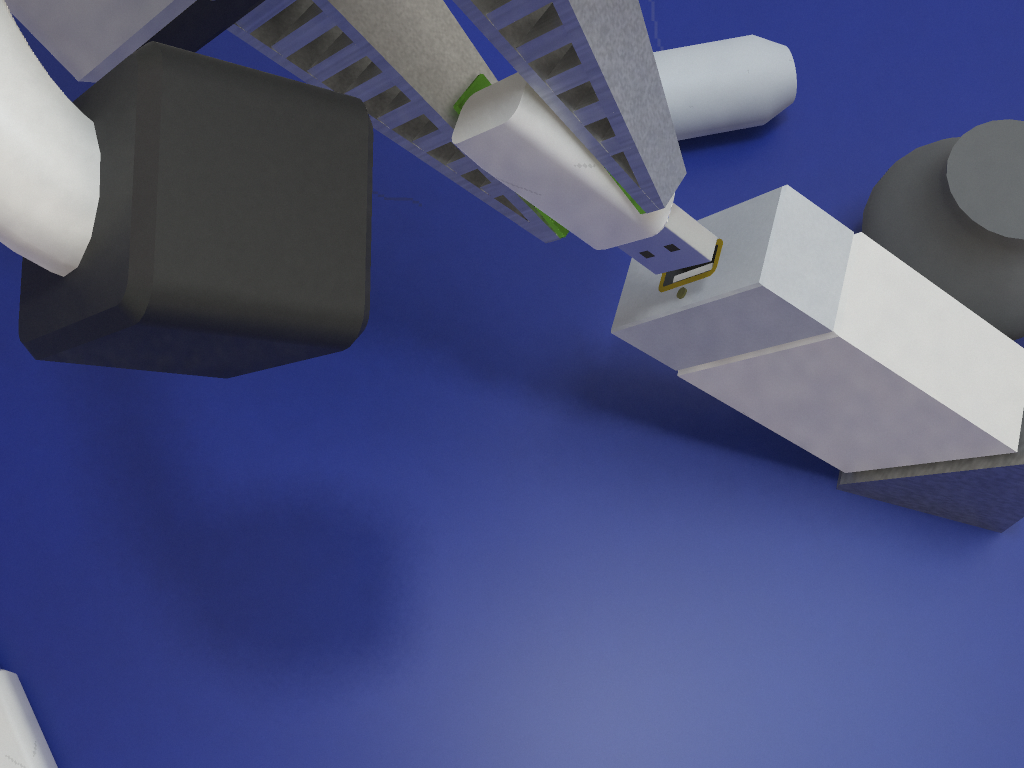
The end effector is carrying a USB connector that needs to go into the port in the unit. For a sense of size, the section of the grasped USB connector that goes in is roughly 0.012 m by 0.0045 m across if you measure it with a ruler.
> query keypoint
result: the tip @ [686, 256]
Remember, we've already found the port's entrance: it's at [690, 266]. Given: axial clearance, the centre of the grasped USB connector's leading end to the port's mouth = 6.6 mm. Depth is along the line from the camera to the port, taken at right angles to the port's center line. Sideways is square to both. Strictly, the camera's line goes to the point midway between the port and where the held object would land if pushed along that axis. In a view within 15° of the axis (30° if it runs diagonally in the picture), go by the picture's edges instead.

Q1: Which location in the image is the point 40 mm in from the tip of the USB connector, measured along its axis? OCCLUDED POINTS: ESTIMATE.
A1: [500, 116]
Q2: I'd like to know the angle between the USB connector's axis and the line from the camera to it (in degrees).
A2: 54 deg
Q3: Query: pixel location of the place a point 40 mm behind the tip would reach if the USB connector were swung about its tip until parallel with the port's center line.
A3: [481, 125]
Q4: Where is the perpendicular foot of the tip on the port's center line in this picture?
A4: [660, 247]
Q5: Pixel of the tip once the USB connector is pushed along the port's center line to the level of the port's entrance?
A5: [716, 276]
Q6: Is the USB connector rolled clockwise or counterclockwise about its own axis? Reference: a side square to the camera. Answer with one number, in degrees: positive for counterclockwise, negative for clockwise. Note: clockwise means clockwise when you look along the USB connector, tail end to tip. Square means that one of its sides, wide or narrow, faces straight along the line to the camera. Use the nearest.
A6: 36
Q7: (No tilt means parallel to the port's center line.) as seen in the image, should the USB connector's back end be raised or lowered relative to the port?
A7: it should be lowered.
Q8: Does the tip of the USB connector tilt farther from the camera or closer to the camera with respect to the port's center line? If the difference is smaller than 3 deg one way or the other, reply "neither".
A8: farther
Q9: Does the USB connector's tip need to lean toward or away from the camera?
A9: It needs to lean toward the camera.
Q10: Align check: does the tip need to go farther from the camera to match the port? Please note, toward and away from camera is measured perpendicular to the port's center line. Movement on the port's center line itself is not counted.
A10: yes
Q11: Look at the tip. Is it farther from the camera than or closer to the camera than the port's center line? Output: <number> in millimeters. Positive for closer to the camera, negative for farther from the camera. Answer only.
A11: 8.7
